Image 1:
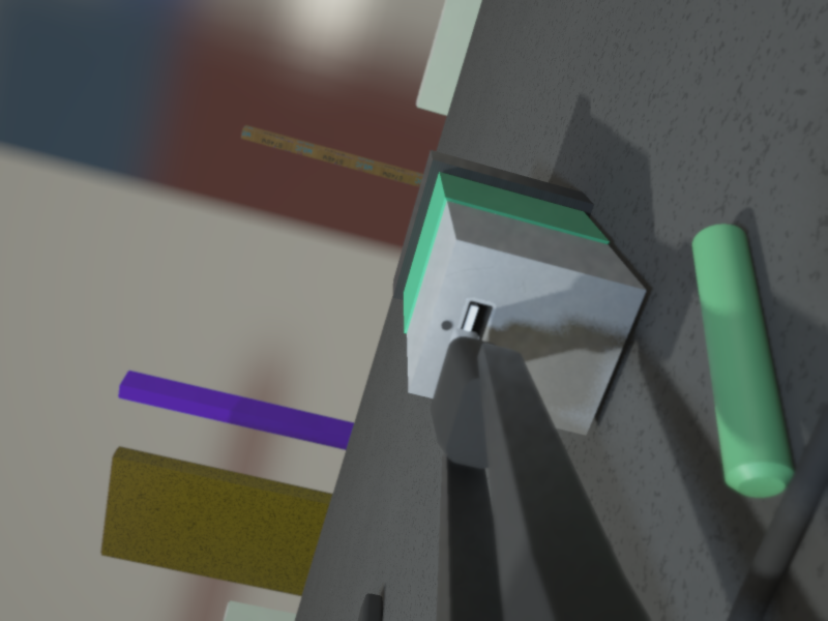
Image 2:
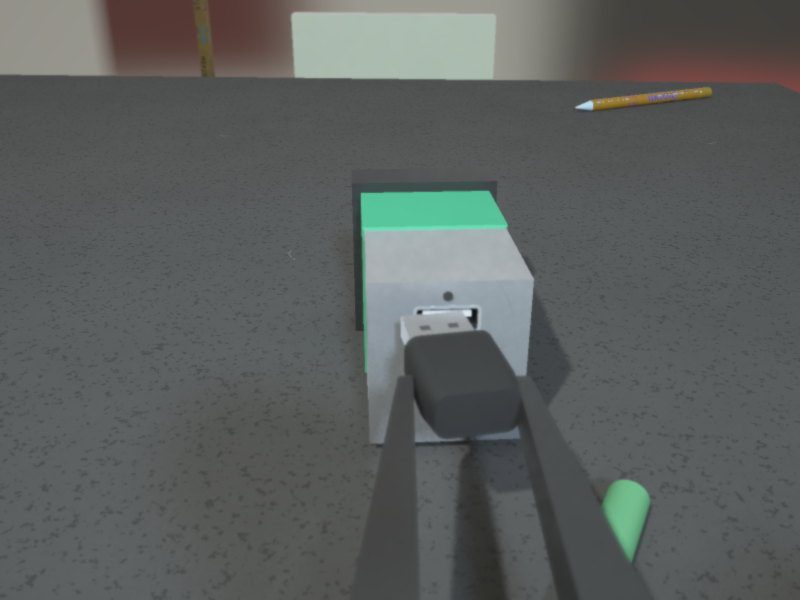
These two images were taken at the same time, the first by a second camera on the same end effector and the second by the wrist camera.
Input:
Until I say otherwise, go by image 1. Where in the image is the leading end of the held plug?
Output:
(456, 360)
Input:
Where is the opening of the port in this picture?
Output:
(472, 331)
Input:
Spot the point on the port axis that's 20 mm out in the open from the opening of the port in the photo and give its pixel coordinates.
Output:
(482, 378)
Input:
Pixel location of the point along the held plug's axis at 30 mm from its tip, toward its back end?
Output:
(480, 421)
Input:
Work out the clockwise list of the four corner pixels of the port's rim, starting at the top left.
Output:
(469, 299), (493, 306), (474, 362), (451, 356)
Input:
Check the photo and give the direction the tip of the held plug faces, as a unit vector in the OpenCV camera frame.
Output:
[-0.06, -0.25, 0.97]
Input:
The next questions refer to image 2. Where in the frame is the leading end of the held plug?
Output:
(431, 323)
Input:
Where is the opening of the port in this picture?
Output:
(447, 319)
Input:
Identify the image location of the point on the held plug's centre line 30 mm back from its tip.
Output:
(476, 411)
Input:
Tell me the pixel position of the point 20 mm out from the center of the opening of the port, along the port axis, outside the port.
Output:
(460, 370)
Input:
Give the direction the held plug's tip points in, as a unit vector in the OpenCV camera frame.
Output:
[-0.20, -0.42, 0.88]
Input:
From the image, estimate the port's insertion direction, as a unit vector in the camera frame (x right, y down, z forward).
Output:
[-0.06, -0.42, 0.90]
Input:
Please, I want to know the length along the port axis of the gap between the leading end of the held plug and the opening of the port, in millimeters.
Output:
6.4 mm
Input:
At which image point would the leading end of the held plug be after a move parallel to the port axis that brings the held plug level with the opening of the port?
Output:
(428, 308)
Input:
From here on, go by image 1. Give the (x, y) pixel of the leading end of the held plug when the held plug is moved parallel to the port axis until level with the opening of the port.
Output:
(454, 345)
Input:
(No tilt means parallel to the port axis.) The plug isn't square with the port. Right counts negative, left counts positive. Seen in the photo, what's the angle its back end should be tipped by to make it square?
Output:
4.0°
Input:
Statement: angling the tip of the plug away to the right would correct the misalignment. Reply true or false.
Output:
true
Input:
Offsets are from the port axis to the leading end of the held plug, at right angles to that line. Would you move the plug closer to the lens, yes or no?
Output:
Yes
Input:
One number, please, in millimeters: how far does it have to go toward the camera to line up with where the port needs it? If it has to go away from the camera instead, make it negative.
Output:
+2.3 mm
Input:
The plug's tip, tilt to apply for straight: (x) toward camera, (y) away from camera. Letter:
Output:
x
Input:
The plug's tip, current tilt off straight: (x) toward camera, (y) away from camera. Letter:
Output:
y
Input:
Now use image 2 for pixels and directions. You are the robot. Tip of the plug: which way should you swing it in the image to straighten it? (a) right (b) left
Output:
a
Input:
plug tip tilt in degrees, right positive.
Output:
-7.6
